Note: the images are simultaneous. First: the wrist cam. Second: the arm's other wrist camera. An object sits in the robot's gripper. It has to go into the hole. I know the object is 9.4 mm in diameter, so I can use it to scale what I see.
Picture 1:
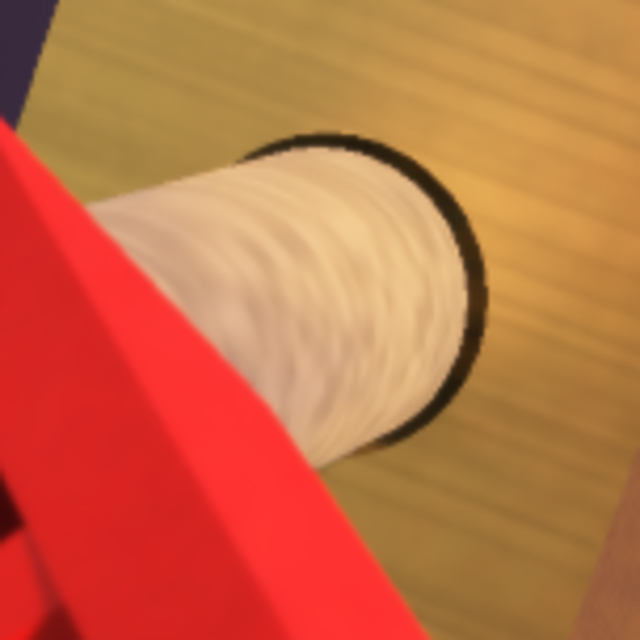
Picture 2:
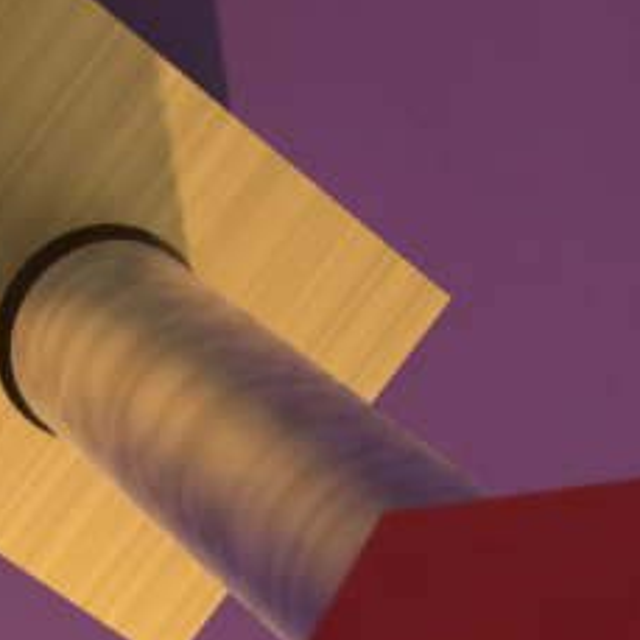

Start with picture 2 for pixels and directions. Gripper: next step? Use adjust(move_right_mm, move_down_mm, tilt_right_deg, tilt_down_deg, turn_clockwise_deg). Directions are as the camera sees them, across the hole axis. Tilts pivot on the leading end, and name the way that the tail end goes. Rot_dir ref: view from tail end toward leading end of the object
adjust(0.0, 0.0, 0, 0, 0)
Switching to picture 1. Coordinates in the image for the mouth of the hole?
[327, 296]
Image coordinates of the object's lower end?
[326, 295]
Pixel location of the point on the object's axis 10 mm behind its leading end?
[240, 328]
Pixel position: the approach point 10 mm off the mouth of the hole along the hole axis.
[242, 328]
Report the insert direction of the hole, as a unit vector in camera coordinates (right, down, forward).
[0.34, -0.16, 0.93]
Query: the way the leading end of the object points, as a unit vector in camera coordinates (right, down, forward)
[0.34, -0.16, 0.92]
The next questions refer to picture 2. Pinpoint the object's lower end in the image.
[103, 335]
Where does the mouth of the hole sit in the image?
[101, 334]
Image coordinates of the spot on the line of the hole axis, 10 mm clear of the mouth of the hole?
[187, 405]
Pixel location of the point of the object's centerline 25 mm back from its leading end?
[337, 528]
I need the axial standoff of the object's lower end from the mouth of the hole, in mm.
0.2 mm
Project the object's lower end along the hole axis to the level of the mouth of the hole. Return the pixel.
[101, 334]
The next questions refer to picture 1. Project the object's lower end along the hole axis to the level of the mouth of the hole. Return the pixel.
[328, 295]
